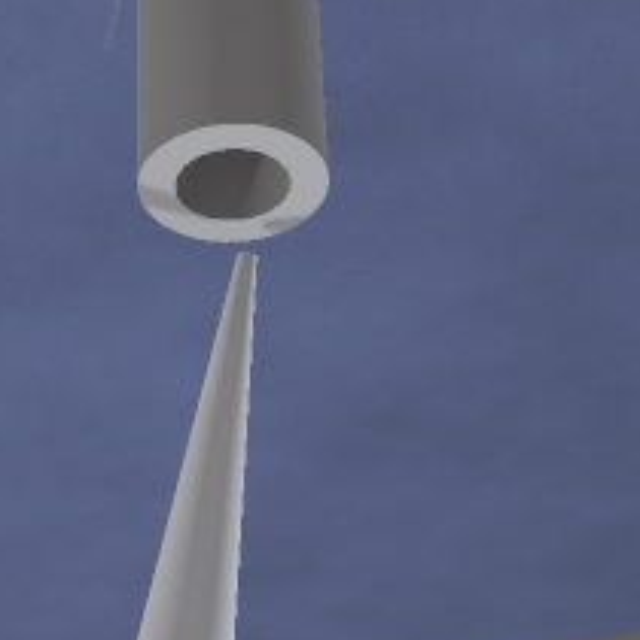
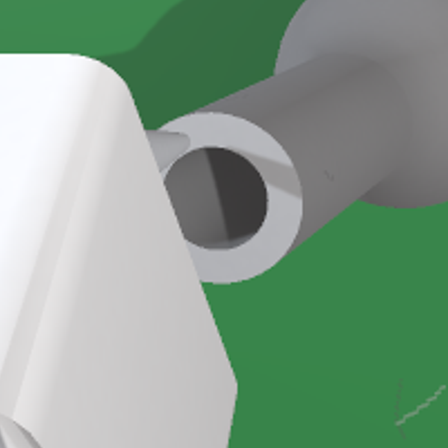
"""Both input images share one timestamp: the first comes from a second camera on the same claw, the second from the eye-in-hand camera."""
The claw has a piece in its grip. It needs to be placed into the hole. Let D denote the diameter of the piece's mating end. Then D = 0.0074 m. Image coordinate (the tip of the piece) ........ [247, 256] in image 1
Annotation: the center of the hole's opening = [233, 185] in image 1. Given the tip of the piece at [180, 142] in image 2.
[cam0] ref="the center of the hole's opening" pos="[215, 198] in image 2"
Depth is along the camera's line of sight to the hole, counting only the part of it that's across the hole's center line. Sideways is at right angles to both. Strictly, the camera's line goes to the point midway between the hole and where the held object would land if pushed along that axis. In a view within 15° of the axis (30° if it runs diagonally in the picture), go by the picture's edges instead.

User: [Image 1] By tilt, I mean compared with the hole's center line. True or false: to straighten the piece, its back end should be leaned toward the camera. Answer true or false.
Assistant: true
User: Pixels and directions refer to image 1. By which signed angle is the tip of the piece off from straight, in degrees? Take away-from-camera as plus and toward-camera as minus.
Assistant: -6°
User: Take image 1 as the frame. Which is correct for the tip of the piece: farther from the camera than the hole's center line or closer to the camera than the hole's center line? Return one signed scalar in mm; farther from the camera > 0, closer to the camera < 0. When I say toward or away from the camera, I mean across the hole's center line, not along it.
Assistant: 5
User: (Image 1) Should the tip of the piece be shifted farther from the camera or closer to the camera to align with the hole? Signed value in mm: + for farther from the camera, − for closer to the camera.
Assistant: -5
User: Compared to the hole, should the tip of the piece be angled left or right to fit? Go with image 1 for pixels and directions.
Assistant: Left.
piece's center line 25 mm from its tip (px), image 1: [197, 572]
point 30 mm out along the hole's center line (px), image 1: [245, 560]
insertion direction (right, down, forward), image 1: [0.00, -0.89, 0.46]
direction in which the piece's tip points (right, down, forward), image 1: [0.16, -0.92, 0.36]
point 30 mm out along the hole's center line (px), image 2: [40, 304]
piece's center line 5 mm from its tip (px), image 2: [165, 146]
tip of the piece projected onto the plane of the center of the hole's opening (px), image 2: [193, 136]
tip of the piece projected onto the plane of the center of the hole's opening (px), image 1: [246, 227]
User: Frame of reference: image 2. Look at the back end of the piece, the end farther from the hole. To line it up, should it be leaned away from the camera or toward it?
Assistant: Away
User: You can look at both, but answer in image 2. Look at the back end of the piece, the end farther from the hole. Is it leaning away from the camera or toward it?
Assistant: Toward it
